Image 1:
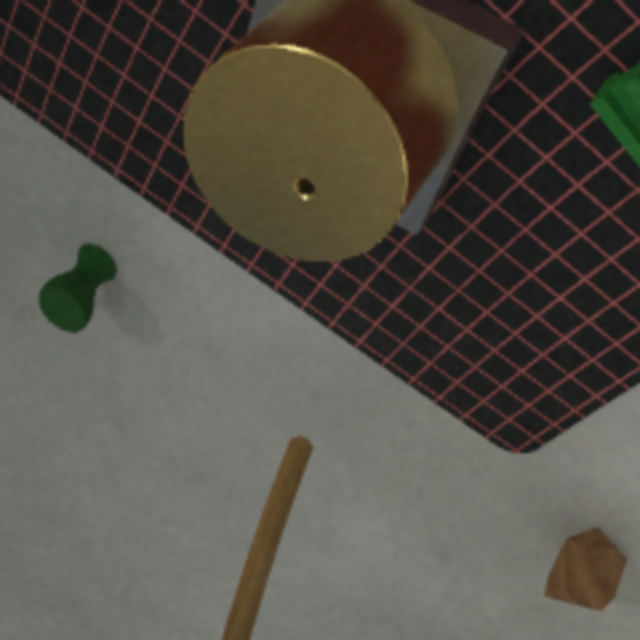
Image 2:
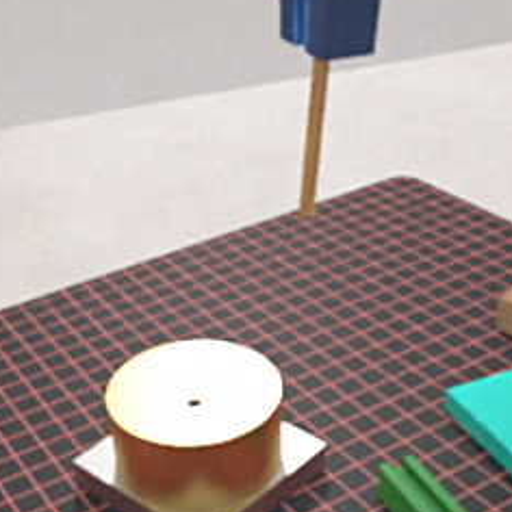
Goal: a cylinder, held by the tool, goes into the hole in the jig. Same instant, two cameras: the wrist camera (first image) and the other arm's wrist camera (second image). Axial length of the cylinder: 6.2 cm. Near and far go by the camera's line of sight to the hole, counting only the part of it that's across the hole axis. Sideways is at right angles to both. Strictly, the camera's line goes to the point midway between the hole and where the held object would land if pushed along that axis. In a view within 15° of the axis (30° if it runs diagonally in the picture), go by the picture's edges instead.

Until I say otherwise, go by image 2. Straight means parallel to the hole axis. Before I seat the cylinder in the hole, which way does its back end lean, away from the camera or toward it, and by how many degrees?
Toward the camera, by 2 degrees.

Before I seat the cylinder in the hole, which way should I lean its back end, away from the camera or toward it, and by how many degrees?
Away from the camera, by 2 degrees.

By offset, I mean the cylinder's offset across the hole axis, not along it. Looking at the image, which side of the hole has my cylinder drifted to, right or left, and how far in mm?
Right, 34.6 mm

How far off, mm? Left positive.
-34.6 mm

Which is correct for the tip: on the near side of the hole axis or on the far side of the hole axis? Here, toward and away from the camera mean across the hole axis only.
Near side

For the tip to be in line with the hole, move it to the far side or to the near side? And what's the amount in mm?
8.1 mm to the far side

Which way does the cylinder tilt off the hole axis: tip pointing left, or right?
Left

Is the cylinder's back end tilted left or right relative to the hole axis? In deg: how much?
5° right
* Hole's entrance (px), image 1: [304, 188]
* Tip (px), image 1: [302, 441]
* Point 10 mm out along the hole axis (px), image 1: [281, 218]
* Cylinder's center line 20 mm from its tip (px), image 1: [263, 550]
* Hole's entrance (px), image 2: [194, 402]
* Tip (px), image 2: [306, 216]
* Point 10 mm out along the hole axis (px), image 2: [192, 376]
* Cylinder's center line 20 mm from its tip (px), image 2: [312, 146]
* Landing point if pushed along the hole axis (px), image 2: [308, 413]
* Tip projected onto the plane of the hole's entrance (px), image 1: [453, 190]
